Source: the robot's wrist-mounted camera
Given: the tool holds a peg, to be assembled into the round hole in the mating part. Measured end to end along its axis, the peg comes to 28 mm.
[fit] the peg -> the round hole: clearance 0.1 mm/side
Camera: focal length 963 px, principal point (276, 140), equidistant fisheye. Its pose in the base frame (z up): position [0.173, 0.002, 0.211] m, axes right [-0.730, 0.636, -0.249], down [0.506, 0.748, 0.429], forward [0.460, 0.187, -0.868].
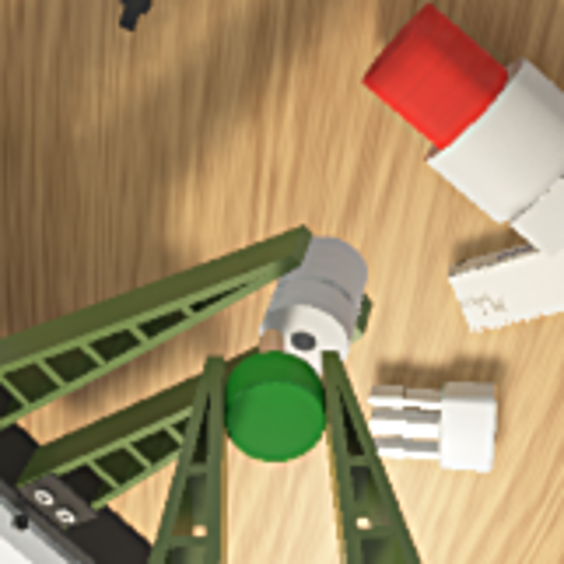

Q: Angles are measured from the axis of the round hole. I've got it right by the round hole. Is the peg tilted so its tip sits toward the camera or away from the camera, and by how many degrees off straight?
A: Tip away from the camera, 16°
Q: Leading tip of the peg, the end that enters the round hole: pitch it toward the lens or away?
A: Toward the lens
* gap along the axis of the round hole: 0.8 mm
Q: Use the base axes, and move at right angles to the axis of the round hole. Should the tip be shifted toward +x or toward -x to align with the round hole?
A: -x
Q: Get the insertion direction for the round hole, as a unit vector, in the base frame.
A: [-0.02, -0.05, -1.00]
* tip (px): (271, 339)
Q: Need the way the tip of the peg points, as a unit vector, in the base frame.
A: [0.32, -0.05, -0.95]
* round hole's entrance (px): (303, 341)
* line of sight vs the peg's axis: 28°
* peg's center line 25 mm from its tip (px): (275, 412)
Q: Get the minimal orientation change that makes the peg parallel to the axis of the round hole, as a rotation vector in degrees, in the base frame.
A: [0, 19, -1]
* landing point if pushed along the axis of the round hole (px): (272, 336)
